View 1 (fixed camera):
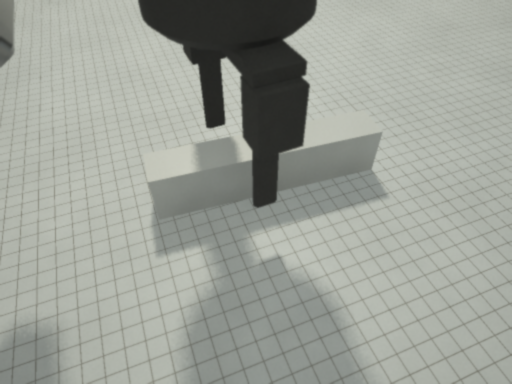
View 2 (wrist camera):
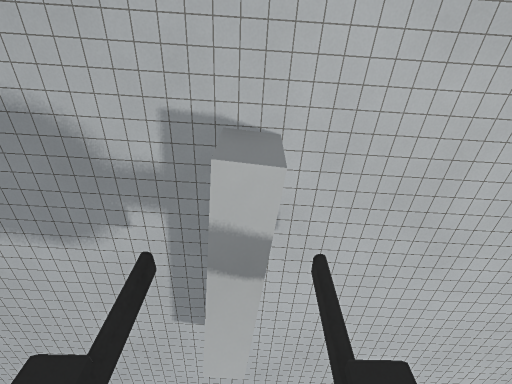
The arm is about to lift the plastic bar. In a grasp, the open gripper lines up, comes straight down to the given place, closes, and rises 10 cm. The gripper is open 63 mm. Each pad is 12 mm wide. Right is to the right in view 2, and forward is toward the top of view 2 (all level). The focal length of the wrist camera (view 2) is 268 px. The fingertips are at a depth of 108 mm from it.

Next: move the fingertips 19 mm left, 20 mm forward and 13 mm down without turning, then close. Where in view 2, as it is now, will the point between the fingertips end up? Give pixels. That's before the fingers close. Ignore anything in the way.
(186, 203)

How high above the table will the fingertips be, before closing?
9 mm

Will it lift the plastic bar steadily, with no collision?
No
